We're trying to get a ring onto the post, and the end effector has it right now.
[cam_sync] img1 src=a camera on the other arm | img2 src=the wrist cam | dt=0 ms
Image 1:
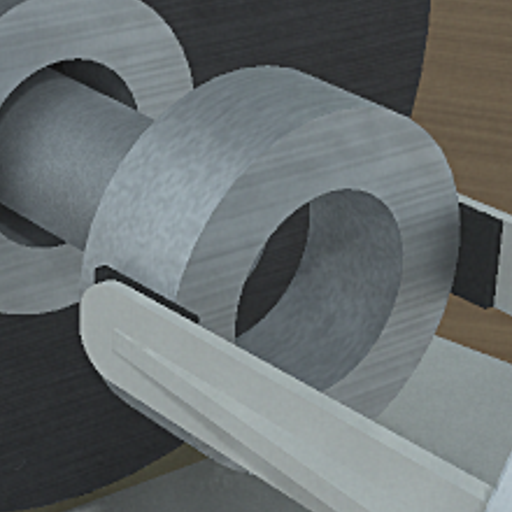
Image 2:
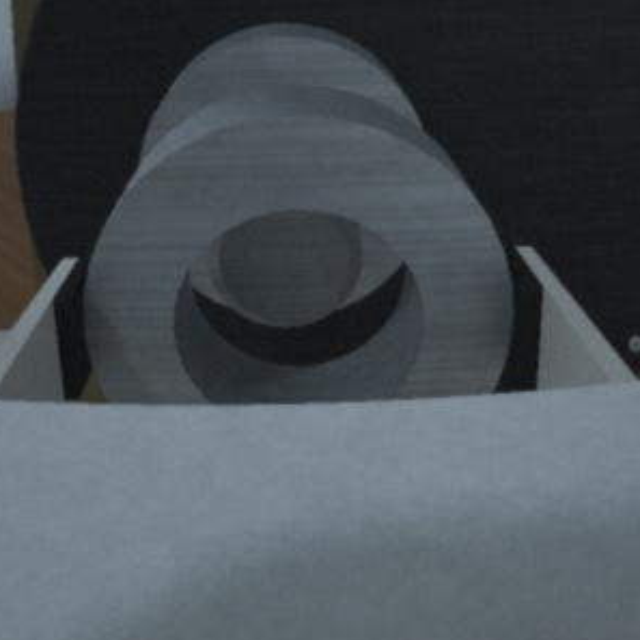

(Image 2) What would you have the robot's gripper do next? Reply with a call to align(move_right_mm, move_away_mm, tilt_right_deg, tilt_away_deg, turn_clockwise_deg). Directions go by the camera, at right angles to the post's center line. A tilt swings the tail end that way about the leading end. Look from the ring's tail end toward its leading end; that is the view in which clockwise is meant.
align(-1.9, -1.3, 0, 0, 0)
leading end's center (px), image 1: (229, 246)
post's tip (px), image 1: (219, 240)
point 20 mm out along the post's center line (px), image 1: (308, 288)
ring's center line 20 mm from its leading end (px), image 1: (318, 294)
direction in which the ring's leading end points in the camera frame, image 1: [-0.63, -0.39, 0.67]
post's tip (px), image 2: (284, 261)
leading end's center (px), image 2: (297, 270)
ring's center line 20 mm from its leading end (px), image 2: (298, 326)
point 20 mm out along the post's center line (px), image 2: (284, 317)
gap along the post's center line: 0.2 mm
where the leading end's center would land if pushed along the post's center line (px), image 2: (297, 269)
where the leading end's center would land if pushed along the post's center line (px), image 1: (228, 246)
